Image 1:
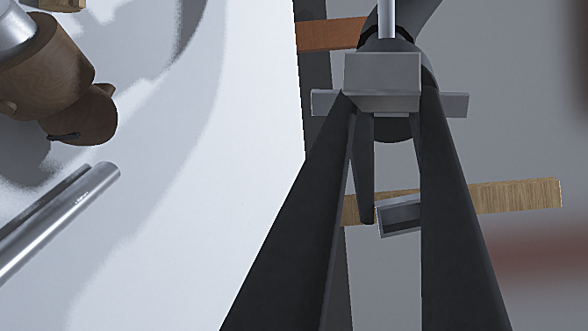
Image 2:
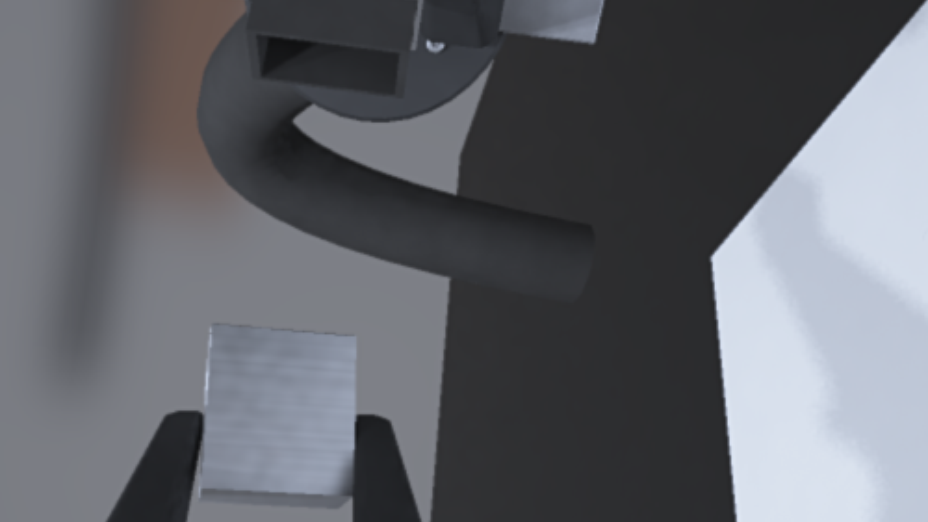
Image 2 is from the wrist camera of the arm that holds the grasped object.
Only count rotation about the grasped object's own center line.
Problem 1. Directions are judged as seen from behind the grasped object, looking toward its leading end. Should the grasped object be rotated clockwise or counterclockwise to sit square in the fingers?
Counterclockwise
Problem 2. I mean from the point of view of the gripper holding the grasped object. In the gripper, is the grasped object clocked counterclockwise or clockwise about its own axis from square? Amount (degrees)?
10° clockwise
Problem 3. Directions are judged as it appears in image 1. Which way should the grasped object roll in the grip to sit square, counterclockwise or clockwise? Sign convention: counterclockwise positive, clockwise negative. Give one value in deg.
-10
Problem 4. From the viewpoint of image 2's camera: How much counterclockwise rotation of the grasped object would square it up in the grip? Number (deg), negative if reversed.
+10
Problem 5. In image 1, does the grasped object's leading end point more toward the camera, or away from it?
Toward
